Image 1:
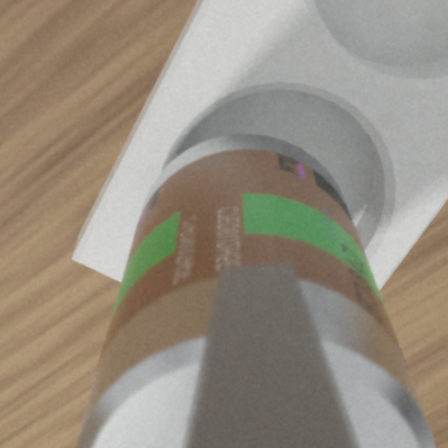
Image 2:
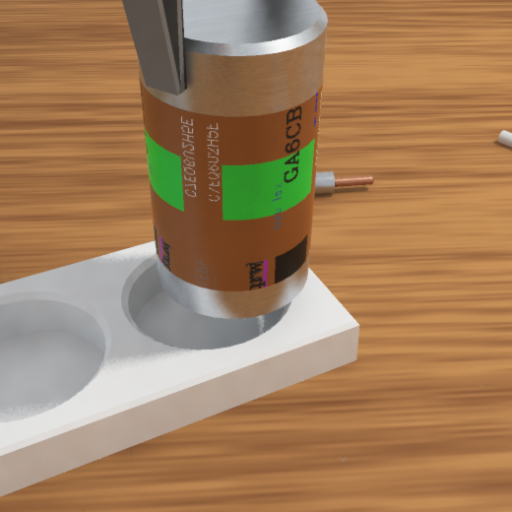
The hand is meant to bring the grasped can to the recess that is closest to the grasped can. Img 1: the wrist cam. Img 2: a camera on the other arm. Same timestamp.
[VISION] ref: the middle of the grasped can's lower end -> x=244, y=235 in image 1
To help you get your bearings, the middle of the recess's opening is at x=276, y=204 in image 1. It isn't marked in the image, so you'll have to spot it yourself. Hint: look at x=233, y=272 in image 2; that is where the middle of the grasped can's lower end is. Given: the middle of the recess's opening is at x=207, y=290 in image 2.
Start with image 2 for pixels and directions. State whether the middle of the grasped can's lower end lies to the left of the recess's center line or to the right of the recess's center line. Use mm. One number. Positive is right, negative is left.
9
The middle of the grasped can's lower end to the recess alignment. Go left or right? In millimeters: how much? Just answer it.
left, 9 mm
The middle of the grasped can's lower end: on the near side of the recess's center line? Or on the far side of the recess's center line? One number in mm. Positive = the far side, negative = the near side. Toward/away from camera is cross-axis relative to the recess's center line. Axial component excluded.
-2
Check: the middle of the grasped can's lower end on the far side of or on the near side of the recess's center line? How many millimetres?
near side, 2 mm
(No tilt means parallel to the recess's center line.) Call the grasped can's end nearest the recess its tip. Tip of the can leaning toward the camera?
No
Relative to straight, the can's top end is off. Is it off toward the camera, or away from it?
toward
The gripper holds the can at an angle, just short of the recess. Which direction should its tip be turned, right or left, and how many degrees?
Right, 2 degrees
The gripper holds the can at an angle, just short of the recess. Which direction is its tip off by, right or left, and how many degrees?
Left, 2 degrees
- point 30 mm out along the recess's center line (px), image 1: x=291, y=259
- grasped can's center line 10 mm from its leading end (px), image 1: x=244, y=253
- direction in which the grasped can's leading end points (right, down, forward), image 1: [0.01, -0.50, 0.87]
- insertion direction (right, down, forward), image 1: [-0.04, -0.50, 0.86]
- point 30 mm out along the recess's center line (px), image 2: x=201, y=215
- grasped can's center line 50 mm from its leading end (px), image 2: x=232, y=135
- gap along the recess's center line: 9 mm
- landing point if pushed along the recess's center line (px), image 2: x=235, y=292
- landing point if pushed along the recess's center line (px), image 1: x=241, y=220
